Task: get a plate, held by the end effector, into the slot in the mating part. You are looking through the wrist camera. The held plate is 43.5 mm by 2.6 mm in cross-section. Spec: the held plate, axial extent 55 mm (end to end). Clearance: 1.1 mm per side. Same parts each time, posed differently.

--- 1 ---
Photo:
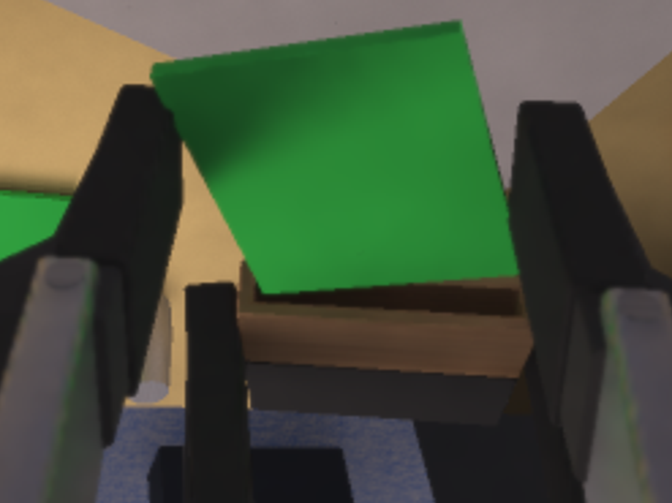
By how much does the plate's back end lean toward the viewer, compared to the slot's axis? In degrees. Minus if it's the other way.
-8
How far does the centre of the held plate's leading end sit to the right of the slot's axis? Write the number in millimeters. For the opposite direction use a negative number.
+0.3
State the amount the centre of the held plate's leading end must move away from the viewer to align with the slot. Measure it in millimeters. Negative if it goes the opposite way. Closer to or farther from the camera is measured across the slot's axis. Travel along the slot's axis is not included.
+0.3
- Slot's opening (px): [386, 294]
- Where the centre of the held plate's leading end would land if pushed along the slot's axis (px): [387, 296]

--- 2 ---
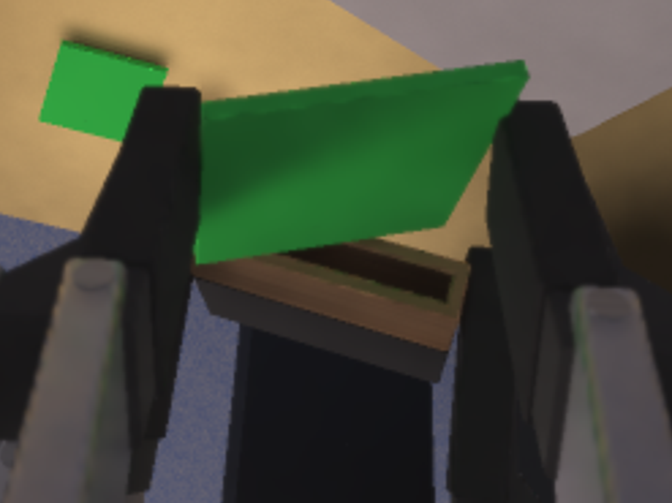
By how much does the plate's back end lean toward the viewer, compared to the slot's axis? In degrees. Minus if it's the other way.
-2
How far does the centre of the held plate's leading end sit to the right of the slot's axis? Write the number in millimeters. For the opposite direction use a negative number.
+0.4
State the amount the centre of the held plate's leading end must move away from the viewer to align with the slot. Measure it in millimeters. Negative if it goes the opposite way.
-1.0
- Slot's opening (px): [319, 250]
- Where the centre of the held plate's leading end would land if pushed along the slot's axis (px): [321, 244]

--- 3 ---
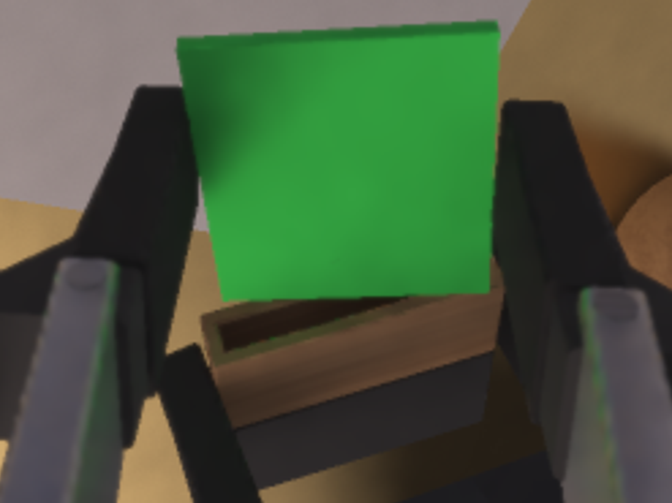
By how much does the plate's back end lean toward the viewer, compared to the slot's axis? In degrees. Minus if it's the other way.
-8
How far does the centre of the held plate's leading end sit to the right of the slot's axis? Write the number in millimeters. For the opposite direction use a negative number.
+0.2
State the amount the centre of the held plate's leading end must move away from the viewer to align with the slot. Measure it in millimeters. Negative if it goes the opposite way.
+0.4
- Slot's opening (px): [352, 298]
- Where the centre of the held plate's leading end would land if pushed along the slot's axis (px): [353, 300]

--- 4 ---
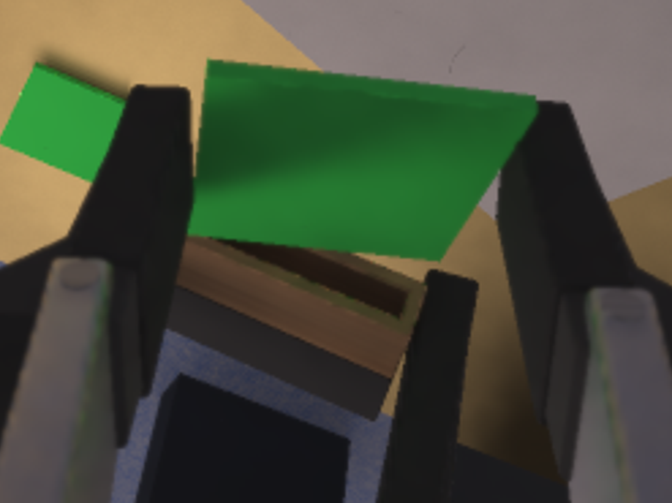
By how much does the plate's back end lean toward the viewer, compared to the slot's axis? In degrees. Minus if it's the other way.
+1
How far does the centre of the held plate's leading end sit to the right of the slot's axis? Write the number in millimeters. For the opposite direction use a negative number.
+5.5
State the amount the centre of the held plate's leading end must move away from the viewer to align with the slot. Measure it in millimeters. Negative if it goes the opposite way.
-1.0
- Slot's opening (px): [280, 252]
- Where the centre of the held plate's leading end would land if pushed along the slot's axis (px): [312, 251]

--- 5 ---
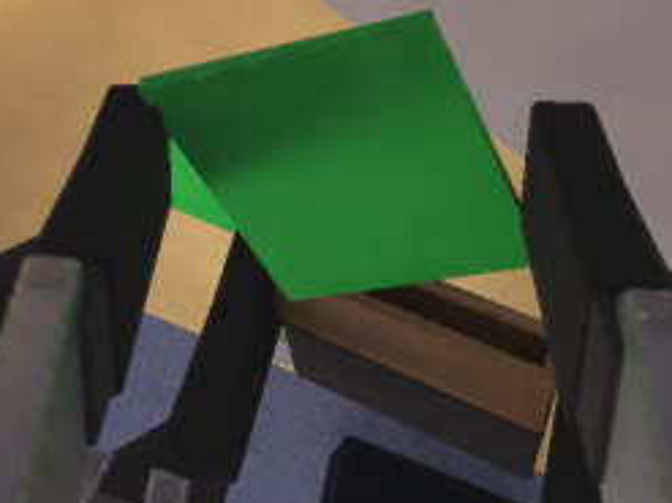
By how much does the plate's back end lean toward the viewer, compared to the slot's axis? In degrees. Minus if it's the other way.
-10
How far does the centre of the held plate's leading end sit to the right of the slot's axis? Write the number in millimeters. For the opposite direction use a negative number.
-0.3
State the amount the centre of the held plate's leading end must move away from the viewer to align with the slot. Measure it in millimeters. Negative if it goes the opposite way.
-0.1
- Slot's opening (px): [414, 298]
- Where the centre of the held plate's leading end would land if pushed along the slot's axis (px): [412, 297]

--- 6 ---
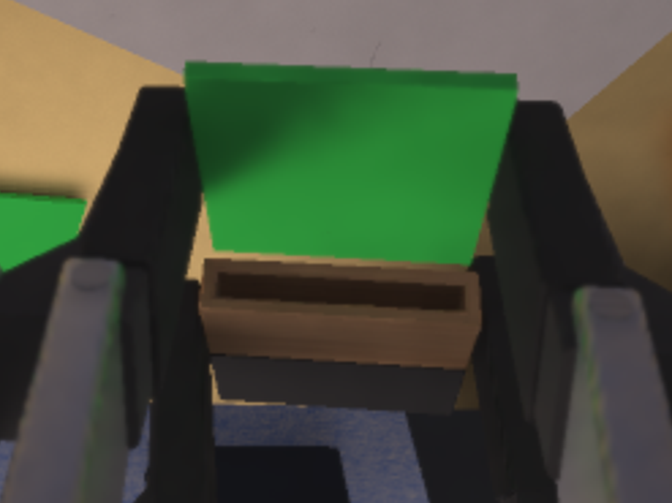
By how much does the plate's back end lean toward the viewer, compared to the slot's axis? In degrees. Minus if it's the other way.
0
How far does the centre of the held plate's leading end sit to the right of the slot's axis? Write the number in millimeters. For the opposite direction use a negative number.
0.0
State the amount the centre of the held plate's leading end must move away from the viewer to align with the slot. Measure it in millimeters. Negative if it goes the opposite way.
0.0
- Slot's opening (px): [339, 290]
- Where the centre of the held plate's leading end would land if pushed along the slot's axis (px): [339, 290]

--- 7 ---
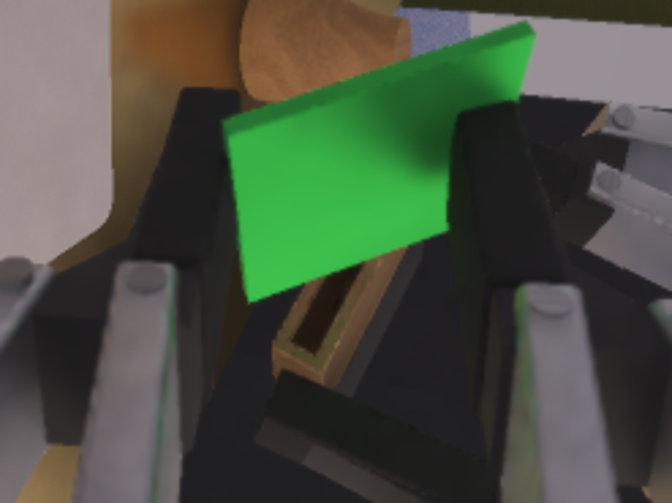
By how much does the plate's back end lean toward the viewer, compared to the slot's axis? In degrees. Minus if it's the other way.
0
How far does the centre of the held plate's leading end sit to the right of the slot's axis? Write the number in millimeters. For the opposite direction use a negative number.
+1.0
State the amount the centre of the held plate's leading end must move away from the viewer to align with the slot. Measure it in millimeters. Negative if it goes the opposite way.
+7.7
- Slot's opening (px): [362, 237]
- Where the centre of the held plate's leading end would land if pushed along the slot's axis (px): [364, 278]

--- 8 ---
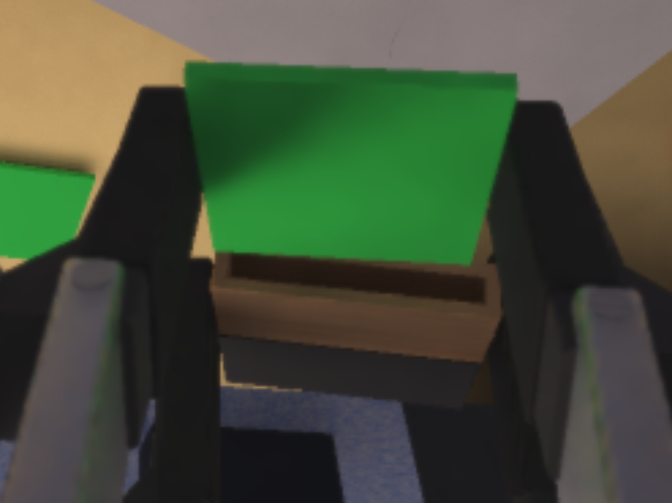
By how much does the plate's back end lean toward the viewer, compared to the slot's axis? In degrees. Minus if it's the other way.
-1
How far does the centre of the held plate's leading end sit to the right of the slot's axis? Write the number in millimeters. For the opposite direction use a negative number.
-3.0
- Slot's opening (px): [355, 276]
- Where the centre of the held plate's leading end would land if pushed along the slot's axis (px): [338, 274]
